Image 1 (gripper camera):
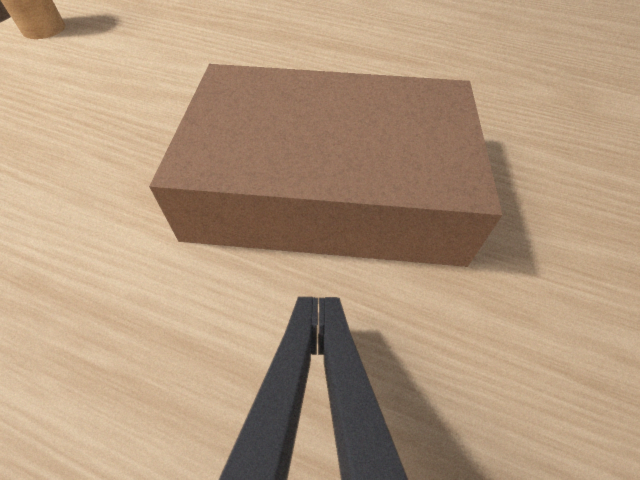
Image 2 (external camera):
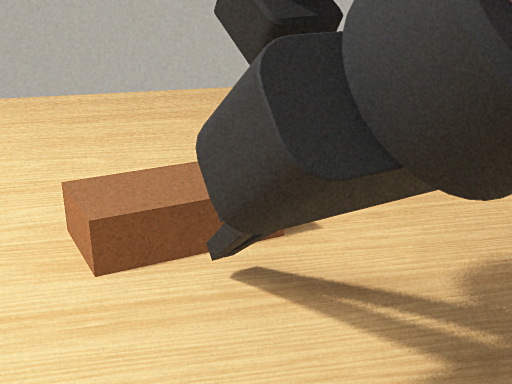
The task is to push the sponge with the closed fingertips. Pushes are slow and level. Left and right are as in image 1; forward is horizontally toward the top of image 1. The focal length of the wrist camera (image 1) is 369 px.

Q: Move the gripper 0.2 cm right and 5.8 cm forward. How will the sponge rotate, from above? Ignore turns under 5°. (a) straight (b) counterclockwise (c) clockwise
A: a
